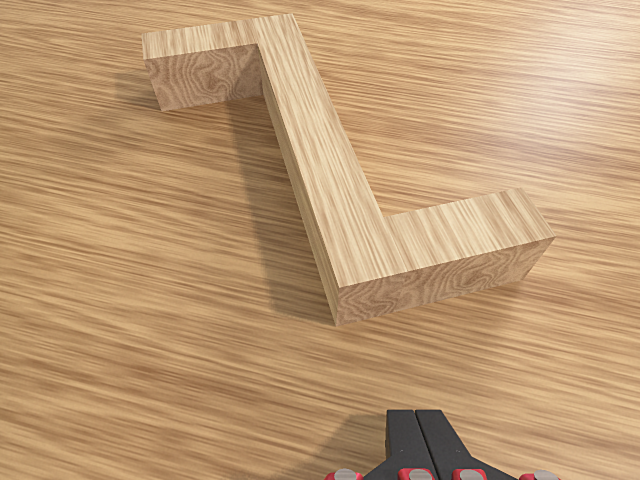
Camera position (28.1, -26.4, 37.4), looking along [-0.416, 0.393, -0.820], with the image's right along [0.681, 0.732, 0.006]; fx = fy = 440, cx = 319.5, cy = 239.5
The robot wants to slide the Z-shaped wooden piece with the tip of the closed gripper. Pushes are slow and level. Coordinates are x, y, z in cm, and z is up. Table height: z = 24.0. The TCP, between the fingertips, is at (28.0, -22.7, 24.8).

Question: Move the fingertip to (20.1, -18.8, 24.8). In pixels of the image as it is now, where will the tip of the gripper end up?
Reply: (319, 190)

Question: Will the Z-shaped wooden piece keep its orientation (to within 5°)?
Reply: Yes.
